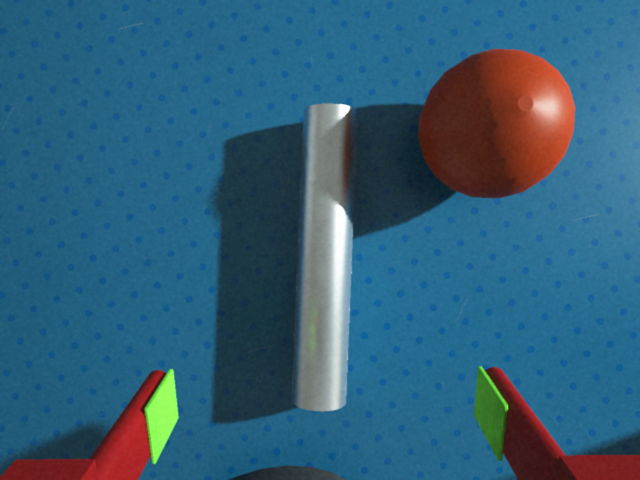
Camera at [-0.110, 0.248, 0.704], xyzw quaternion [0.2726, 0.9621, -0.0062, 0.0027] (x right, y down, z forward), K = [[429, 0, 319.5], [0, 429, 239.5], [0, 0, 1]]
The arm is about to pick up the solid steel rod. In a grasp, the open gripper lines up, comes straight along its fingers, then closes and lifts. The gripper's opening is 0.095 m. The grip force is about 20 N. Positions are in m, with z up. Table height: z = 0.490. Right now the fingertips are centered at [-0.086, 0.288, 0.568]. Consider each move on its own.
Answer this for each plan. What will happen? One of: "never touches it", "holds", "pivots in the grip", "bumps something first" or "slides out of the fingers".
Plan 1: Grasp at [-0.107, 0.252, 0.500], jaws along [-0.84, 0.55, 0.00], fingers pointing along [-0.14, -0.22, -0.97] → holds
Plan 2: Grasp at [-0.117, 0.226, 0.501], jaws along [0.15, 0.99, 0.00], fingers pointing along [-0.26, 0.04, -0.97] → bumps something first
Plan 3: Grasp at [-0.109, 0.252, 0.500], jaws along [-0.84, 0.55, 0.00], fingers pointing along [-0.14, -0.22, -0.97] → holds
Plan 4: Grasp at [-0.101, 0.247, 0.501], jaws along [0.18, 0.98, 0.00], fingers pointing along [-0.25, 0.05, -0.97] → bumps something first
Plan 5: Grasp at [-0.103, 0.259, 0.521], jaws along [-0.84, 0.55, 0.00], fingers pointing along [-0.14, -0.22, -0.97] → never touches it
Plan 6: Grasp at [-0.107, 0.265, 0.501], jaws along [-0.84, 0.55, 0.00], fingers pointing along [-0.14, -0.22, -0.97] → holds
